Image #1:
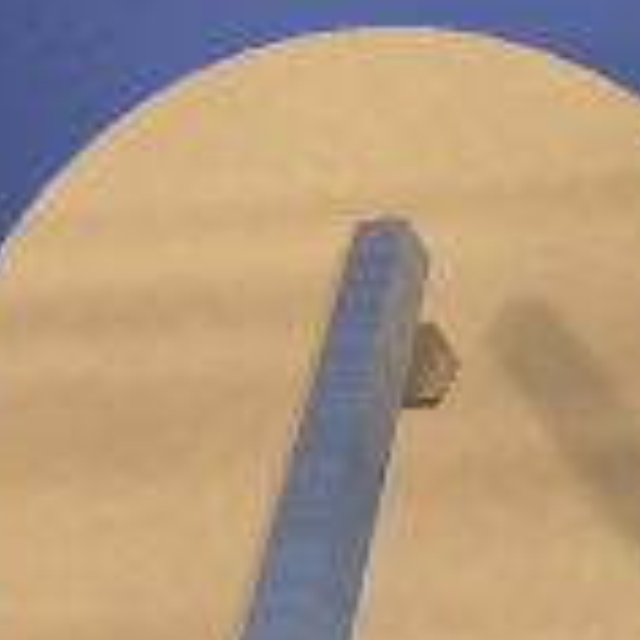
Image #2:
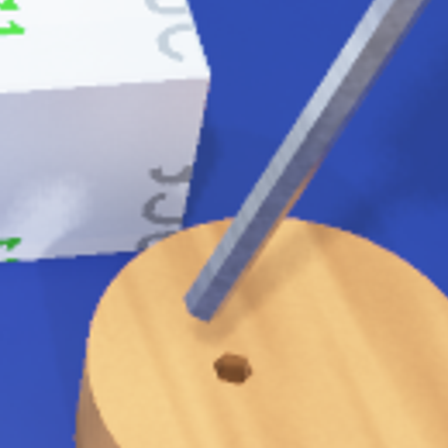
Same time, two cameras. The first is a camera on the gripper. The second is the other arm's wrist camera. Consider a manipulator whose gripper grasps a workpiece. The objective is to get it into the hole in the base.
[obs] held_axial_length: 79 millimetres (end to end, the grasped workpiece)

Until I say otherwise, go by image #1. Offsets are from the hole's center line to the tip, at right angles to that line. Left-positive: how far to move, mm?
-0.9 mm

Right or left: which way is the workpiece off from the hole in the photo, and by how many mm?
Left, 0.9 mm

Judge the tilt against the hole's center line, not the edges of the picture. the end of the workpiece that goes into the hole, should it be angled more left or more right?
left

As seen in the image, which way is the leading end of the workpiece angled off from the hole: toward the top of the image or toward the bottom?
top

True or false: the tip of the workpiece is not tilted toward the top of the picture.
False

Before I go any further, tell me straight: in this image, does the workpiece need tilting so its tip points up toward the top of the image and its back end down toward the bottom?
No

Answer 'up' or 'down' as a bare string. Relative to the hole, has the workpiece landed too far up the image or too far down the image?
up

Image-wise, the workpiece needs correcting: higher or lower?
Lower

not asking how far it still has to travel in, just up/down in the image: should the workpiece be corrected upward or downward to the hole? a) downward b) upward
a
